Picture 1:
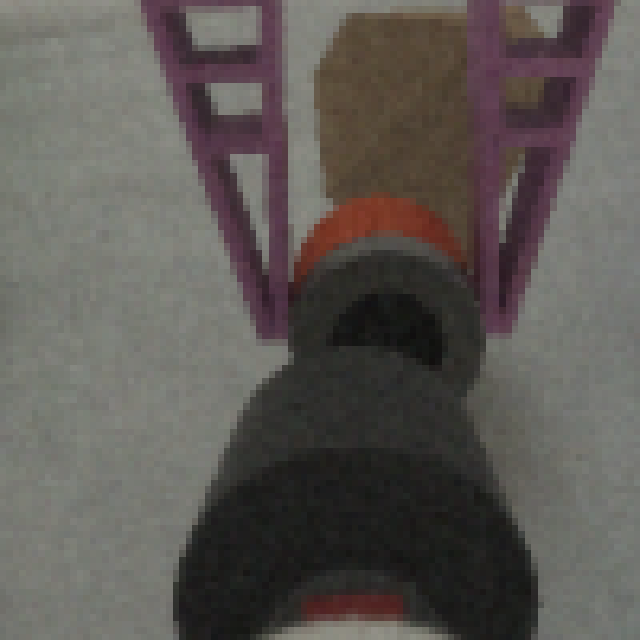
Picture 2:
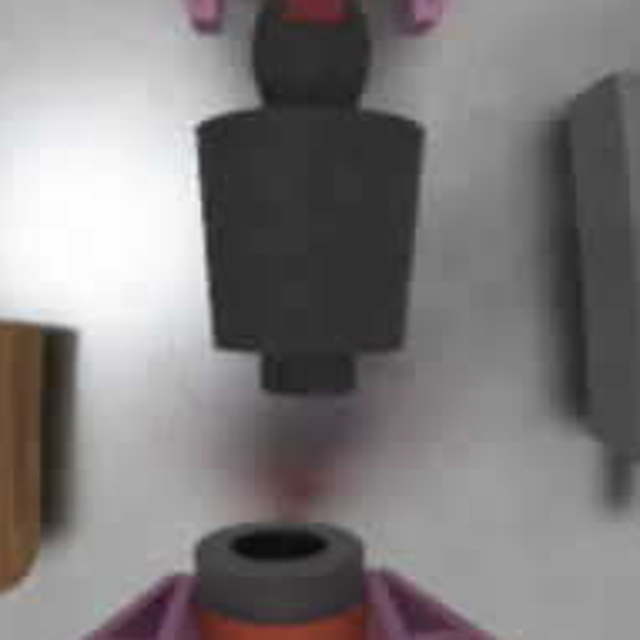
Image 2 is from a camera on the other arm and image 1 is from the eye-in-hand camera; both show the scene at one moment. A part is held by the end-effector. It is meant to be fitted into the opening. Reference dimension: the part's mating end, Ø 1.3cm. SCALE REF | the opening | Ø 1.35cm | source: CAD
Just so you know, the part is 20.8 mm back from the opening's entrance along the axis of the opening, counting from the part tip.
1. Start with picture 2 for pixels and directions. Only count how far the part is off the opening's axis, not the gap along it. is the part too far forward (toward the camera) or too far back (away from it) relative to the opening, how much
too far back, 2.4 mm
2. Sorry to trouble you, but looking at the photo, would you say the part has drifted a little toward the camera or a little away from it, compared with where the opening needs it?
away
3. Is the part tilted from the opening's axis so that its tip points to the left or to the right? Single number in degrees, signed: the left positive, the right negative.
1
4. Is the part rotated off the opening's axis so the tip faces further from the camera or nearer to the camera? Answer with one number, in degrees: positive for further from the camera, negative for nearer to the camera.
0
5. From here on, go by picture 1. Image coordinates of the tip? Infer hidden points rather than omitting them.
(354, 438)
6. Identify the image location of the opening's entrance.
(387, 345)
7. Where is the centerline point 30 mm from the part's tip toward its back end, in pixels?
(355, 584)
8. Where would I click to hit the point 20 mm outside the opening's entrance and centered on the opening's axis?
(395, 413)
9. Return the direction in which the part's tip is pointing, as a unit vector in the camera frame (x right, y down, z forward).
[-0.05, -0.31, 0.95]
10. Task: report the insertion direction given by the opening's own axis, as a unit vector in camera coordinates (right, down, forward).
[-0.07, -0.31, 0.95]
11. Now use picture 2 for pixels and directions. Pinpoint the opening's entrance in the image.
(278, 544)
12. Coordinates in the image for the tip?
(308, 390)
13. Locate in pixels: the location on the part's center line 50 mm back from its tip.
(311, 26)
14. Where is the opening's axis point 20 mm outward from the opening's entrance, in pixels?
(275, 399)
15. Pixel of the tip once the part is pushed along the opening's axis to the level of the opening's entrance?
(310, 538)
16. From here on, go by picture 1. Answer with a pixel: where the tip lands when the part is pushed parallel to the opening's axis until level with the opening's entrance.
(350, 364)
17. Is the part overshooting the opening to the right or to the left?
left
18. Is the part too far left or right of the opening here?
left
